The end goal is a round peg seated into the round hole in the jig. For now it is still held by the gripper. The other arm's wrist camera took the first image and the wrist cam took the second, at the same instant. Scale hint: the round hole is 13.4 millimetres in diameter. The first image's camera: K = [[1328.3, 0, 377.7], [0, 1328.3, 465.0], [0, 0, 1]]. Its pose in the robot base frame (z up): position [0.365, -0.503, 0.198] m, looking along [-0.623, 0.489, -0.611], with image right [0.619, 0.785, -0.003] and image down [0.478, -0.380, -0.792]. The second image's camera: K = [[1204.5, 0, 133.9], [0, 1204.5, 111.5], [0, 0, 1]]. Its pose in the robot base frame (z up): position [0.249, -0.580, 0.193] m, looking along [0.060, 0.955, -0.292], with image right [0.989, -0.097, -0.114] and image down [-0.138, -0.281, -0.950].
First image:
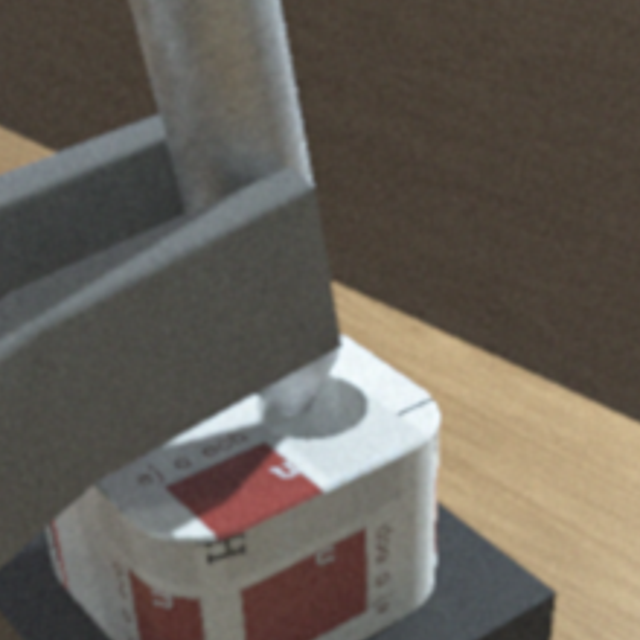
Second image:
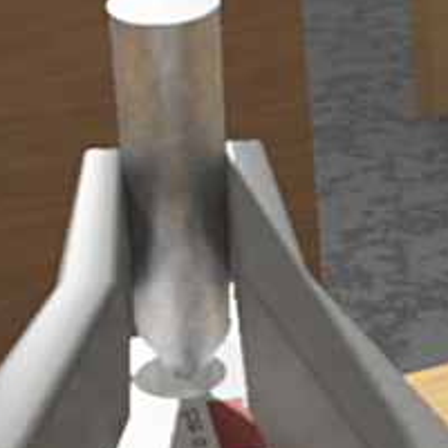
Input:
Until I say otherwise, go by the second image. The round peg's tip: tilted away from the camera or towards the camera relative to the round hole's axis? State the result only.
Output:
away
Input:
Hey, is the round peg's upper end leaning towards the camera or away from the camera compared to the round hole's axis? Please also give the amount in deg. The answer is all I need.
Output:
towards, 10 degrees
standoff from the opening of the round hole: 2 mm
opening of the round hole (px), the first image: [311, 405]
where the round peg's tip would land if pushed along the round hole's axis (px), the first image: [295, 418]
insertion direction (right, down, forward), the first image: [0.00, 0.79, 0.61]
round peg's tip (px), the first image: [294, 404]
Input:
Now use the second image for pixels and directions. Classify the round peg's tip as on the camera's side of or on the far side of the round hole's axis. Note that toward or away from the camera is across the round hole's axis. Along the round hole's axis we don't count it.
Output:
camera's side
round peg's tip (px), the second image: [187, 370]
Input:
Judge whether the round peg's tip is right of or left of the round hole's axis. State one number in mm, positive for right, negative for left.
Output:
+1
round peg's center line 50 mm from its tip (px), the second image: [165, 35]
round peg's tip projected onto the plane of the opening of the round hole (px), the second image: [188, 383]
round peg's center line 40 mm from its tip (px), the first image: [224, 89]
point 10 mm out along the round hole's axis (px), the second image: [172, 309]
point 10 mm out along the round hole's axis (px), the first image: [308, 333]
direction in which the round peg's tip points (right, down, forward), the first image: [0.12, 0.70, 0.70]
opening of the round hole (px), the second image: [179, 374]
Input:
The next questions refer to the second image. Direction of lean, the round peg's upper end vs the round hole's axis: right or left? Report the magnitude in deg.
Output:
right, 2 degrees
